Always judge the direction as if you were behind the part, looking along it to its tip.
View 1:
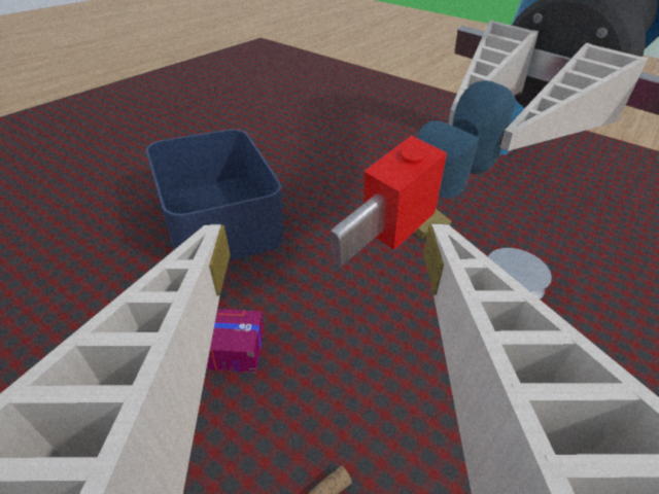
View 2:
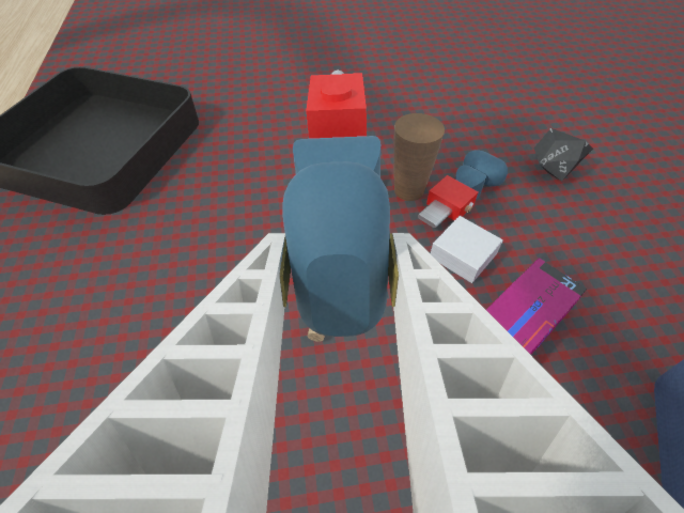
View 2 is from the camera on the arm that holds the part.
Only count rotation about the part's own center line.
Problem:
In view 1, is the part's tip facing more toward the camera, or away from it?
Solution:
Toward
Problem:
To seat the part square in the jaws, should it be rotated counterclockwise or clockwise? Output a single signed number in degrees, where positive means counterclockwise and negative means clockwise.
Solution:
-3
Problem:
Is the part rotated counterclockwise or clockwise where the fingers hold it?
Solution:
Counterclockwise
